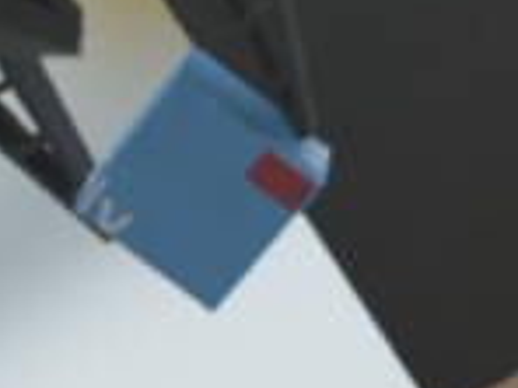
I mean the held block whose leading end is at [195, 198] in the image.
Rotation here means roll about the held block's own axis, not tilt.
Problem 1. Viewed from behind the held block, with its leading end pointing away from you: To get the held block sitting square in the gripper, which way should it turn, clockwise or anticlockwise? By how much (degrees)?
22 deg anticlockwise
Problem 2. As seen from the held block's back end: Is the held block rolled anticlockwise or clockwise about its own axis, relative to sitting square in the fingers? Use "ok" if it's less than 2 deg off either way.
clockwise
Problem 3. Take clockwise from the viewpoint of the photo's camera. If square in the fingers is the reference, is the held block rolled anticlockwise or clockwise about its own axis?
anticlockwise
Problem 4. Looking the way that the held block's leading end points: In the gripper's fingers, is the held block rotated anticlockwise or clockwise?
clockwise
